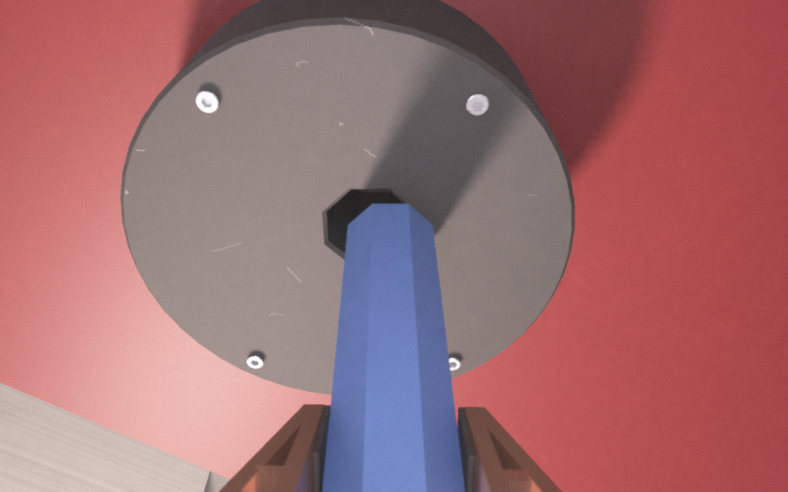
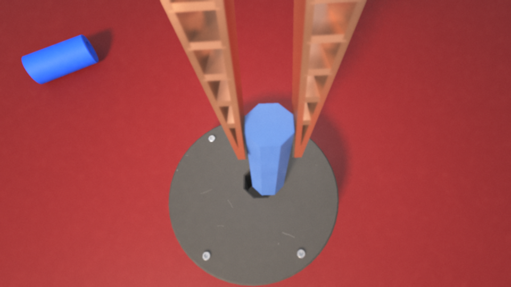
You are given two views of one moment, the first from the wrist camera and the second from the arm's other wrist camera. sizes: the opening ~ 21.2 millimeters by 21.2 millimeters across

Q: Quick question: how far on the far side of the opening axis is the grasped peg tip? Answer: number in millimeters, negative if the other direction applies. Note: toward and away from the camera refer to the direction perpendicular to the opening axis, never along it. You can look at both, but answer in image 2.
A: -1
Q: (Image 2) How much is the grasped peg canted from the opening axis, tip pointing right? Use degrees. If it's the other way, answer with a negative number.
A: -1
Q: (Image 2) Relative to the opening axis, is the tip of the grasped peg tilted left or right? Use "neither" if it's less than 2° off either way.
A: neither
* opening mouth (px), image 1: [370, 229]
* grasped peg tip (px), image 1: [390, 239]
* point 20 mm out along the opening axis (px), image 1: [366, 279]
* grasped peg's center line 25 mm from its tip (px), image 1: [391, 307]
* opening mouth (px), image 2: [260, 181]
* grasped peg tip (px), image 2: [267, 180]
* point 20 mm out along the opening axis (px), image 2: [259, 171]
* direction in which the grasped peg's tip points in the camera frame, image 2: [0.03, 0.41, 0.91]
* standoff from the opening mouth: 4 mm
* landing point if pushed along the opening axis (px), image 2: [267, 181]
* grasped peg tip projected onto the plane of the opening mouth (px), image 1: [390, 230]
